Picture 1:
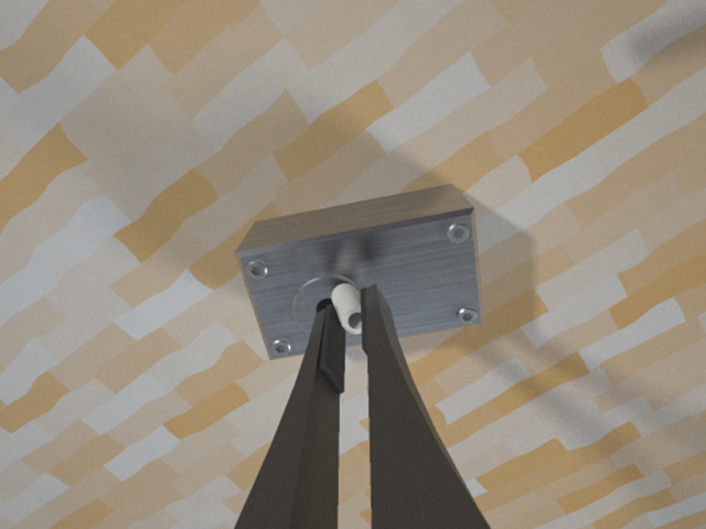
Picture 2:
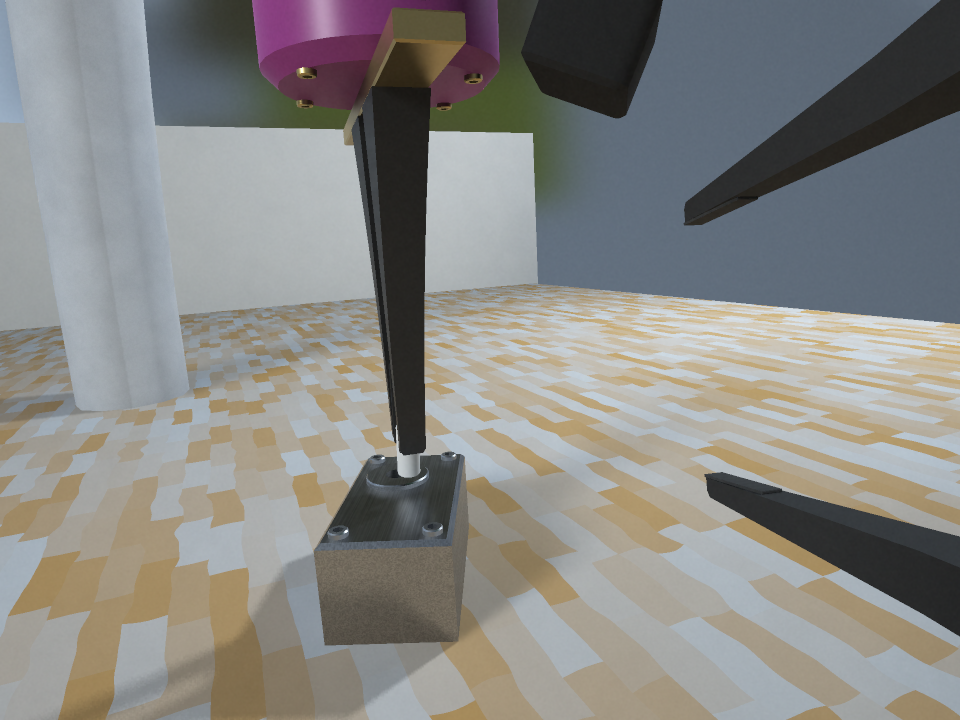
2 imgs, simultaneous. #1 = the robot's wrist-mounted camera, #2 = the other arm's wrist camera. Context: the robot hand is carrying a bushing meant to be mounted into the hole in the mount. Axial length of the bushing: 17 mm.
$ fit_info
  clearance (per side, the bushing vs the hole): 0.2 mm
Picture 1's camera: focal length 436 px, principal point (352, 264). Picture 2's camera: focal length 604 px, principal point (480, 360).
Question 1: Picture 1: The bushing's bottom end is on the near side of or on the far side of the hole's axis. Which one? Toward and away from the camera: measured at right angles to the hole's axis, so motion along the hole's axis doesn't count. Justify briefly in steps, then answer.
Picture 1: tip at (344, 296), hole at (329, 309)
Picture 2: tip at (409, 471), hole at (397, 473)
Let g be the gap along the axis, d the offset away from picture 1's camera, and s the offset to the right in picture 1
s ≈ 4.1 mm
In picture 1 it looks -4.2 mm out along the axis: 0.49 g + 0.87 d - 0.03 s = -4.2
In picture 2 it looks 0.3 mm out along the axis: 0.93 g + 0.16 d - 0.33 s = 0.3
Solving: g = 2.9 mm, d = -6.3 mm
Answer: near side
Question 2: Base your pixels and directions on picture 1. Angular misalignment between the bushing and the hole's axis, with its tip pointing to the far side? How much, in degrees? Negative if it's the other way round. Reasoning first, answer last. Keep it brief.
Tip at (344, 296)
10 mm back along its center line: (351, 309)
If it were straight, that would be at (344, 313)
The difference has a component of 4.1 px to the near side
At about 3.42 px/mm, that's 4.1 / 3.42 = 1.2 mm
Its tail end leans asin(1.2 / 10) = 7° that way, so its tip points to the far side
Answer: 7
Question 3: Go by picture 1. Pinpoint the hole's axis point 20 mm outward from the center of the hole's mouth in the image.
(325, 349)
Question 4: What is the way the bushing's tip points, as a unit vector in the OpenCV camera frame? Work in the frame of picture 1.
[-0.19, -0.28, 0.94]
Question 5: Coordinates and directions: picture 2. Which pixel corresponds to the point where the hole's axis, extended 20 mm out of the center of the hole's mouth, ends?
(392, 416)
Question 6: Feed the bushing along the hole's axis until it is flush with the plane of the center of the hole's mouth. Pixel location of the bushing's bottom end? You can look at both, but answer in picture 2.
(409, 479)
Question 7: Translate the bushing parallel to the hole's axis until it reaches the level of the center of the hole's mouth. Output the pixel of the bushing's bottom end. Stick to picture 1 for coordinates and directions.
(344, 291)
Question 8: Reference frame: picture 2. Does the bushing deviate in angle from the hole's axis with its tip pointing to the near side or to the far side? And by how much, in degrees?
far side, 12 degrees
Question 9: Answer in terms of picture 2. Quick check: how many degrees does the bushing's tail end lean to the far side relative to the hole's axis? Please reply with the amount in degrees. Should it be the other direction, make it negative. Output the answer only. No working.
-12
